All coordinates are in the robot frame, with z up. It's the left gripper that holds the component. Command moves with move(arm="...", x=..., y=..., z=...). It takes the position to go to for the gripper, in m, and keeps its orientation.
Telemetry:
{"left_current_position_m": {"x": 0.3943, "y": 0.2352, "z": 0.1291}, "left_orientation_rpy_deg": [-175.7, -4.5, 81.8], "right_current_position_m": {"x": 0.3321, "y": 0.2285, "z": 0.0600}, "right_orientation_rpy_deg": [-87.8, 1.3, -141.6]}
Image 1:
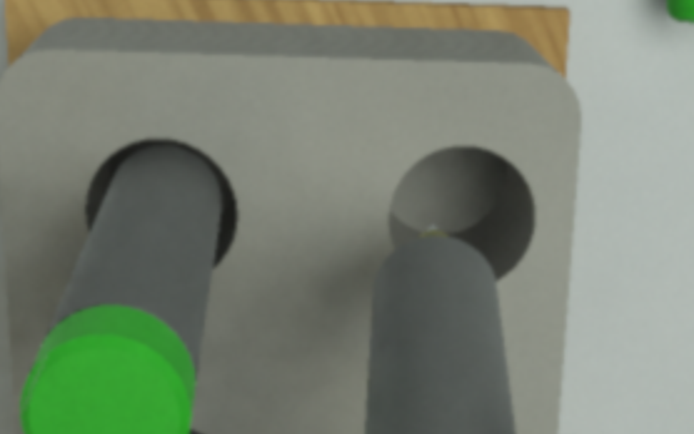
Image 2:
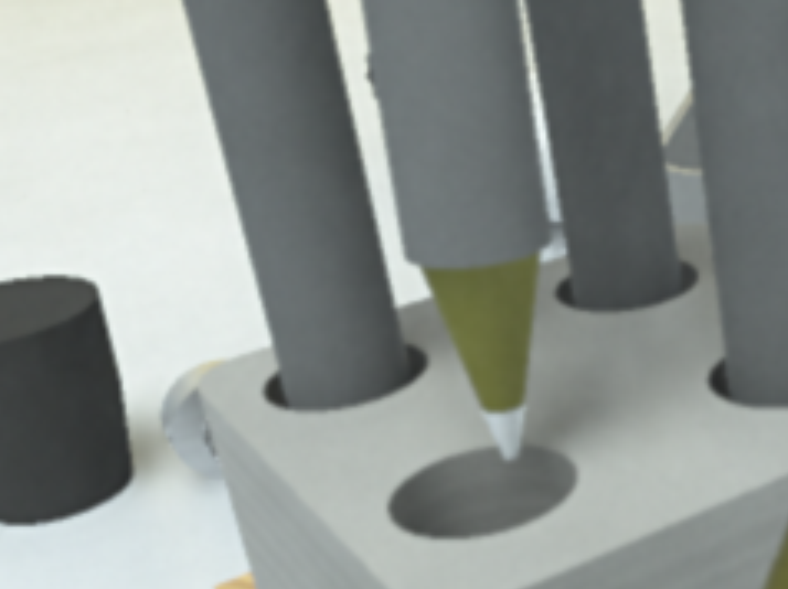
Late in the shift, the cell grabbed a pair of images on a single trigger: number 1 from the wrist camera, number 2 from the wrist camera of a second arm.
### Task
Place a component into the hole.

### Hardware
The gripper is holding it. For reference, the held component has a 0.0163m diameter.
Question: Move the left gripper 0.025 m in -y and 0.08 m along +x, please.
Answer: move(arm="left", x=0.4743, y=0.2102, z=0.1291)
